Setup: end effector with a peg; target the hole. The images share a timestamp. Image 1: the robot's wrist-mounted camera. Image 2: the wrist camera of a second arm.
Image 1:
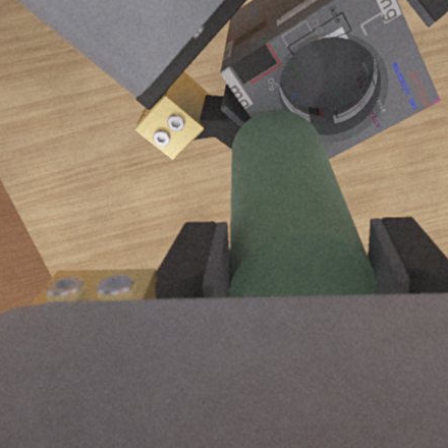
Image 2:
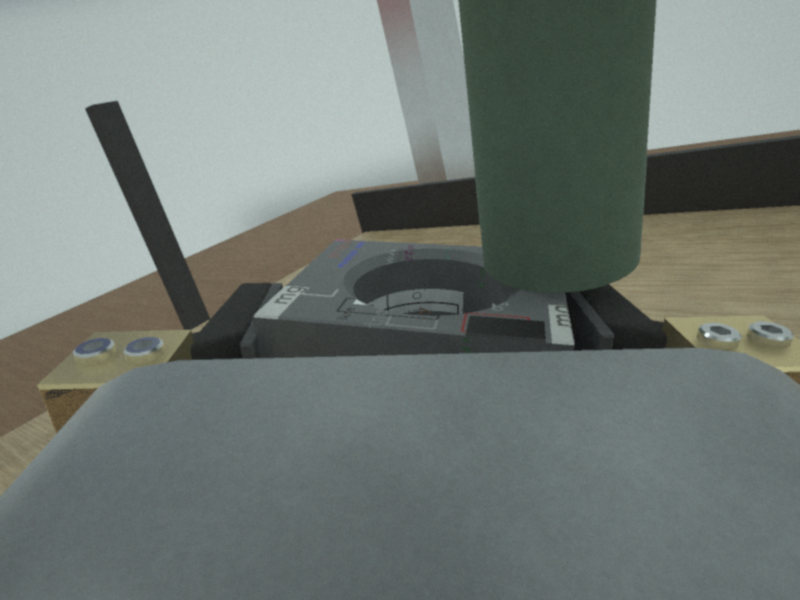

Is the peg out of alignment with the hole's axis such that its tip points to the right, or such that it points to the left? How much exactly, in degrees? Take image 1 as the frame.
4° left

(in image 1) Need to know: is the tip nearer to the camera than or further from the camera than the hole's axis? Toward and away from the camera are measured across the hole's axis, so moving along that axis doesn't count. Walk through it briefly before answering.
Image 1: tip at (277, 155), hole at (330, 91)
Image 2: tip at (558, 256), hole at (431, 276)
Let g be the gap along the axis, d the offset away from image 1's camera, and s the offset to the right in image 1
s ≈ -19.8 mm
In image 1 it looks 16.0 mm out along the axis: 0.41 g + 0.9 d + 0.12 s = 16.0
In image 2 it looks 4.4 mm out along the axis: 0.93 g + 0.31 d + 0.21 s = 4.4
Solving: g = 2.8 mm, d = 19.1 mm
Final answer: Further

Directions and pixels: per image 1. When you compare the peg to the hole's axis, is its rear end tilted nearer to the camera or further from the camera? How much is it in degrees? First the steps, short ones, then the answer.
If it were straight, the peg would be seen about 30° from end-on
It's seen about 22° from end-on
Its rear end leans 30 - 22 = 8° nearer to the camera, so its tip points further from the camera
Final answer: 8° nearer
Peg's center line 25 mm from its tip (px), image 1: (282, 185)
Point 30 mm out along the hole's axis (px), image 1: (339, 136)
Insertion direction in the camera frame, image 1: [0.00, -0.66, 0.75]
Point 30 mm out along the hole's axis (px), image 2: (432, 127)
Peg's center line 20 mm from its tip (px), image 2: (556, 164)
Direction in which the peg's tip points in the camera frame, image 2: [0.17, 0.87, 0.47]
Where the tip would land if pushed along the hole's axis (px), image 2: (556, 268)
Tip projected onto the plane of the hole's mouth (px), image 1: (277, 151)
